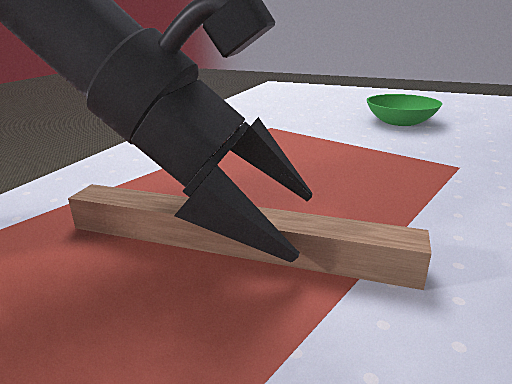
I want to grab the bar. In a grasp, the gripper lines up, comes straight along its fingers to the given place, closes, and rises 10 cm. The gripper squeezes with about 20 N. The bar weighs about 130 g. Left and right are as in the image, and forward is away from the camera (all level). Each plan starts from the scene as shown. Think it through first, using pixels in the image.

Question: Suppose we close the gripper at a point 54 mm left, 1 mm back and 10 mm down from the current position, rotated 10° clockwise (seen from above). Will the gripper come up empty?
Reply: Open fingertips: (206, 267) and (254, 212)
Their height above the table: 7 mm
Way in: clear.
The fingers overlap it by 37 mm from their tips.
Width at the pads: 30 mm
Once gripped, the pads press on it head-on.
Weight: about 130 g
Center of mass: (232, 229)
The pads can hold that.
Answer: No

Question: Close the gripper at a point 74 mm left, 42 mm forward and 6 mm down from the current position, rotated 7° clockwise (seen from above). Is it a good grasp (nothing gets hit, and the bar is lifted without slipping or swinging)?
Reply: Open fingertips: (187, 230) and (230, 187)
Their height above the table: 10 mm
Way in: a finger hits the bar at (155, 206).
Answer: No.
